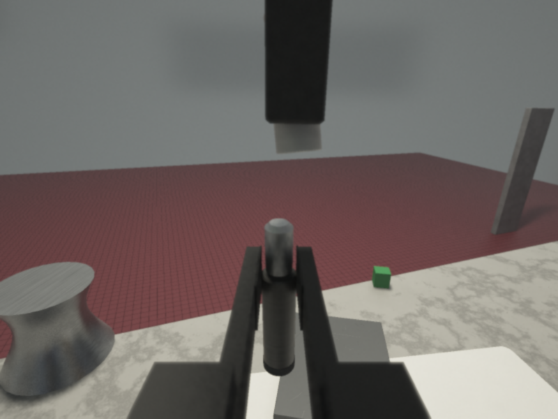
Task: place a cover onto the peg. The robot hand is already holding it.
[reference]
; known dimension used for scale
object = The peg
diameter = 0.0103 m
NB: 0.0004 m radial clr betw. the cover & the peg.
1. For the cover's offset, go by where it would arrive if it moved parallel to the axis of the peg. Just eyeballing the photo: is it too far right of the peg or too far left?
It's too far right.

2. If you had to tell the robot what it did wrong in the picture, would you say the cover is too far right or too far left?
I'd say it's too far right.

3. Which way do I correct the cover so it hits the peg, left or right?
left

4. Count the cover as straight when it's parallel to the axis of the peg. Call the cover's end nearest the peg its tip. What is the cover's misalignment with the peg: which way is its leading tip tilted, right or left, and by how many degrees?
Right, 5.9 degrees

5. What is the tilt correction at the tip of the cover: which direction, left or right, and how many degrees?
Left, 5.9°

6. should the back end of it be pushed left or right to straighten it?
right

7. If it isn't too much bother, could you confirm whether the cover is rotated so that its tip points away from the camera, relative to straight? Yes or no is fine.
No

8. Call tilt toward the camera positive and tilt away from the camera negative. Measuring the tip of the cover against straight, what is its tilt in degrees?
+11.7°
